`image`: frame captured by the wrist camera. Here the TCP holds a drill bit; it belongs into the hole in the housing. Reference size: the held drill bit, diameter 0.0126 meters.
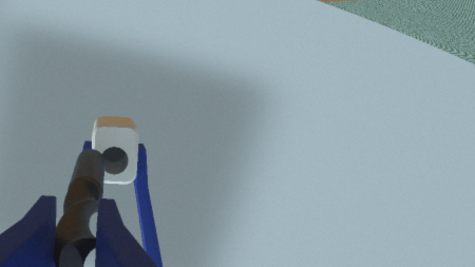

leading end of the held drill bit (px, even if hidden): (90, 162)
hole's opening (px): (114, 160)
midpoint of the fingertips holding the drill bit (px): (76, 238)
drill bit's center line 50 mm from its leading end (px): (85, 194)
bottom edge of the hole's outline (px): (114, 174)
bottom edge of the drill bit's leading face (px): (91, 173)
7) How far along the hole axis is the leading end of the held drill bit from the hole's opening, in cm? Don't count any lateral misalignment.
Can't tell exactly when looking along the axis: probably 0.00 to 1.70 cm. A side view would settle it.
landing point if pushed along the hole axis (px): (91, 159)
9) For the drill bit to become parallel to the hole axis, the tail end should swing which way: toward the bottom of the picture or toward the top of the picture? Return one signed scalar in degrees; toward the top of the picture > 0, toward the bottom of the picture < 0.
+1
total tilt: 1°
